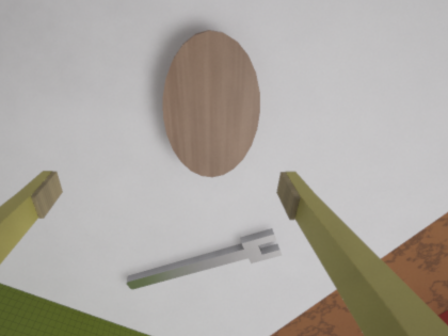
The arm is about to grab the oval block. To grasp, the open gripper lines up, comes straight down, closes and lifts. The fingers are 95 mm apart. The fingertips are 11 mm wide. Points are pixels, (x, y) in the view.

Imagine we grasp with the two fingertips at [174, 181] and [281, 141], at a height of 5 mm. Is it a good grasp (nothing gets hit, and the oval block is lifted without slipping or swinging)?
No
